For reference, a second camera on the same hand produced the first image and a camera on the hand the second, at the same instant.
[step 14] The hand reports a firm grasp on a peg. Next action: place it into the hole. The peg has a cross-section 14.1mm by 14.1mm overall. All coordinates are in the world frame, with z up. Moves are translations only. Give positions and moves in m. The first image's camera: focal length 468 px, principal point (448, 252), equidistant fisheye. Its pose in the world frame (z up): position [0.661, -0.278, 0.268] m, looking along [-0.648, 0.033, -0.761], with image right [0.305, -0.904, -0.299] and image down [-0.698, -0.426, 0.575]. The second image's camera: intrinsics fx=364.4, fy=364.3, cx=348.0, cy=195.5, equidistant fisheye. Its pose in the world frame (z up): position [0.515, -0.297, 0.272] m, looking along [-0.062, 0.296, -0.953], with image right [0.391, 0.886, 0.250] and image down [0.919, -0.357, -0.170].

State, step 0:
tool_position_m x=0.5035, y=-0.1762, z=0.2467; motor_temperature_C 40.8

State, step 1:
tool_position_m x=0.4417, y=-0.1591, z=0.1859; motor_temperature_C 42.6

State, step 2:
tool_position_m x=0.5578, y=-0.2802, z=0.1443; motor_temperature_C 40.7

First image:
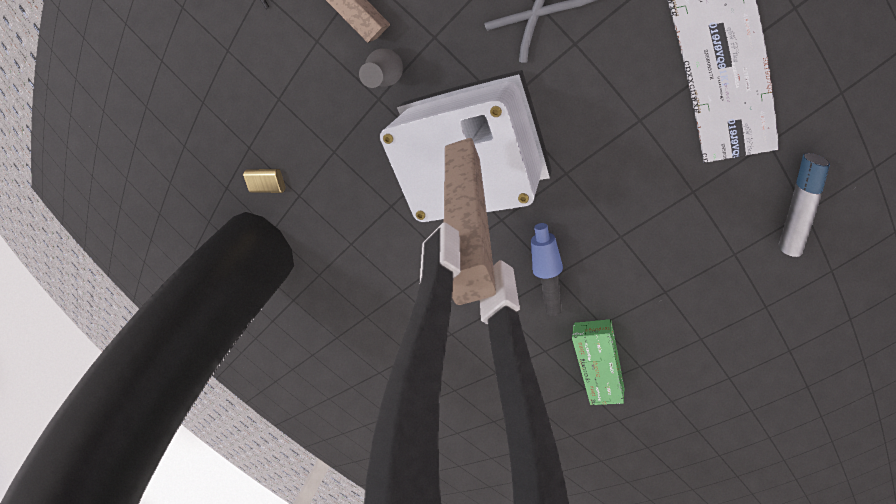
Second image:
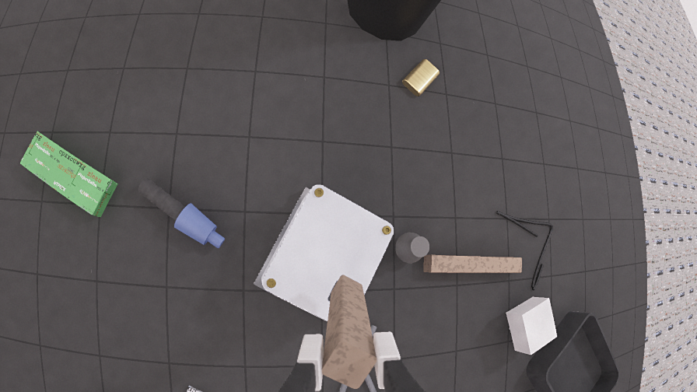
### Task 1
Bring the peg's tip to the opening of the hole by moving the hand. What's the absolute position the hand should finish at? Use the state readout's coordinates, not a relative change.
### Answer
x=0.5631, y=-0.2803, z=0.1246
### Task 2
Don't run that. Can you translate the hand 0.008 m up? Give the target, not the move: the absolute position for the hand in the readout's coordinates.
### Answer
x=0.5578, y=-0.2802, z=0.1523
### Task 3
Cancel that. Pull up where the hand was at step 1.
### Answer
x=0.4417, y=-0.1591, z=0.1859
